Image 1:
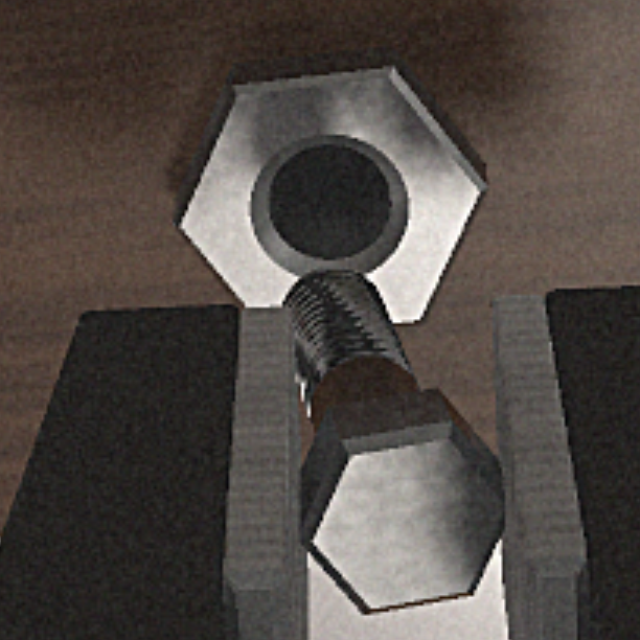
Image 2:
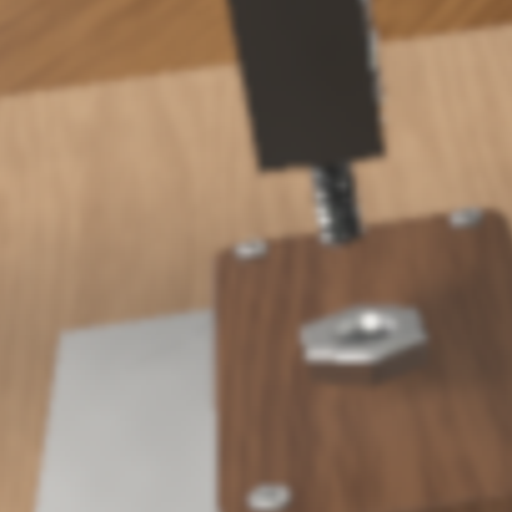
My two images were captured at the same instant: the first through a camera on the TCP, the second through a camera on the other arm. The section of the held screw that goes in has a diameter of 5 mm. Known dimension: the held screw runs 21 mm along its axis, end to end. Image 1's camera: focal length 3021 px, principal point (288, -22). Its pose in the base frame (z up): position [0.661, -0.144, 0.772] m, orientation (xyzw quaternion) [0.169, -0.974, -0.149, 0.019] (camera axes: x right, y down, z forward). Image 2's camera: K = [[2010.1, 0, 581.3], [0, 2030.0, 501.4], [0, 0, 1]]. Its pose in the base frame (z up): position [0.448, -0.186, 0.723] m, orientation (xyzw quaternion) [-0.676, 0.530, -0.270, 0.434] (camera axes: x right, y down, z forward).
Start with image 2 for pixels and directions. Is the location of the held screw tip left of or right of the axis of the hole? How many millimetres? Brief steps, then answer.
Tip at (343, 236), hole at (363, 330)
Gap along the axis ≈ 11.5 mm
Pushed straight in, it lands at (358, 330)
Its miss has a component of 5.4 px left
Scale that way ≈ 8.68 px/mm
Offset = 5.4 / 8.68 = 0.6 mm
So: Left, 0.6 mm
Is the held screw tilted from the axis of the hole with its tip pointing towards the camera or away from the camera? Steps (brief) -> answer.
If it were straight, the held screw would be seen about 70° from end-on
It's seen about 61° from end-on
Its tail end leans 70 - 61 = 9° towards the camera, so its tip points away from the camera
So: Away
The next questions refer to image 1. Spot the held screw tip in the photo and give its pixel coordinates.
(331, 313)
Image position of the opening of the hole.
(329, 209)
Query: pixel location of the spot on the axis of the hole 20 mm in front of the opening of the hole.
(329, 379)
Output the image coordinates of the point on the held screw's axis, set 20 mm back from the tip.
(403, 508)
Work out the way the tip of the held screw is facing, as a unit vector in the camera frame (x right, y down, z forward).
[-0.13, -0.28, 0.95]
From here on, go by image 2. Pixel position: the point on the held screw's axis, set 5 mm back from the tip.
(336, 197)
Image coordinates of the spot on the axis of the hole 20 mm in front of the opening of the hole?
(337, 163)
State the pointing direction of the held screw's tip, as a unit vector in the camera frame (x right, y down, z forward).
[0.08, 0.80, 0.60]
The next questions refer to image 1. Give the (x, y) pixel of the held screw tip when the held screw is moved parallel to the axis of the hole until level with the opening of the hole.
(330, 220)
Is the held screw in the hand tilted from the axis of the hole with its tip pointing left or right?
Left
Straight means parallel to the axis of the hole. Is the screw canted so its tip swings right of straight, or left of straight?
Left
